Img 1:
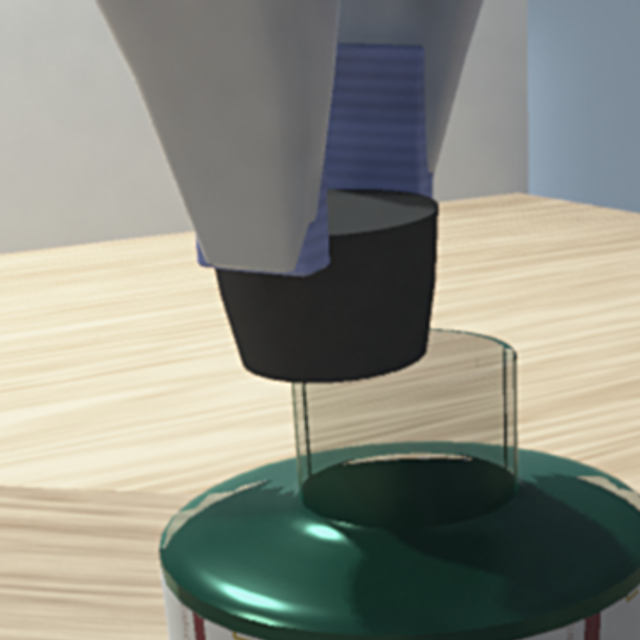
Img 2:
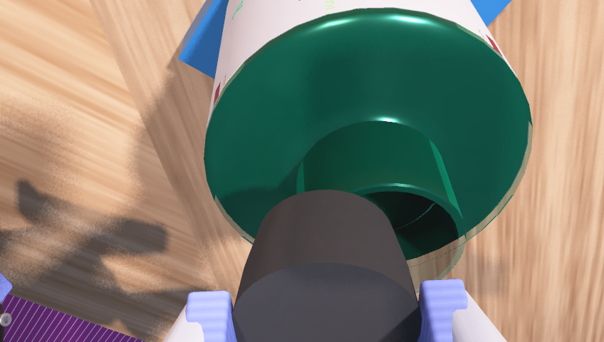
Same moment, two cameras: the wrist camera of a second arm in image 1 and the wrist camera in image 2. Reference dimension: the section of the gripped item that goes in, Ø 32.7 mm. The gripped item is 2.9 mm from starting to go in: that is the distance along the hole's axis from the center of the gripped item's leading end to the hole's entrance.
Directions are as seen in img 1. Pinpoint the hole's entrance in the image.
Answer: [403, 354]
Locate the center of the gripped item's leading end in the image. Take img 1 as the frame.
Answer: [335, 353]
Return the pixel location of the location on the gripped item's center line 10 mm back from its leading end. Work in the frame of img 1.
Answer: [329, 290]
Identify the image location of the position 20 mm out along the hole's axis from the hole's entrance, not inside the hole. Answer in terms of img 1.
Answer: [398, 230]
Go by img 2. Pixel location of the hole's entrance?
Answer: [382, 248]
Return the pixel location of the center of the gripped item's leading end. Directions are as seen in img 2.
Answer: [325, 241]
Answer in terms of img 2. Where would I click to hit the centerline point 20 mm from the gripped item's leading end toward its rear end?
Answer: [326, 318]
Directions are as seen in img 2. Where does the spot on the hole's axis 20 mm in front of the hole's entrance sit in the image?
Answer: [395, 323]
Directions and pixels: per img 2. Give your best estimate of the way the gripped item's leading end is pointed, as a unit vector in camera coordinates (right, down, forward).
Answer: [0.03, -0.62, 0.78]
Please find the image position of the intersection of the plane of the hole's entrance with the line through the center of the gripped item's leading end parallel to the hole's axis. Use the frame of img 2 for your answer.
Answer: [324, 231]
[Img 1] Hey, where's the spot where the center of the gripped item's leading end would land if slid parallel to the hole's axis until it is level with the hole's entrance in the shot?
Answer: [336, 372]
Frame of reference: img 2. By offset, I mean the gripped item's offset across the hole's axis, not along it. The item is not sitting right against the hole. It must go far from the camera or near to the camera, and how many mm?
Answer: Far from the camera, by 7 mm.
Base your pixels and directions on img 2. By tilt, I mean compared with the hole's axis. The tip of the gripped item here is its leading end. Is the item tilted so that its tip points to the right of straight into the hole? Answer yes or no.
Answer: yes
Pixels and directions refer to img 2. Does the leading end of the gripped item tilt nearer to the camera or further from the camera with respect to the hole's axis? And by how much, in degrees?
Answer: 0°
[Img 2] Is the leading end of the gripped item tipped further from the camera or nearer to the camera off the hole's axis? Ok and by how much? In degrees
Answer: 0°
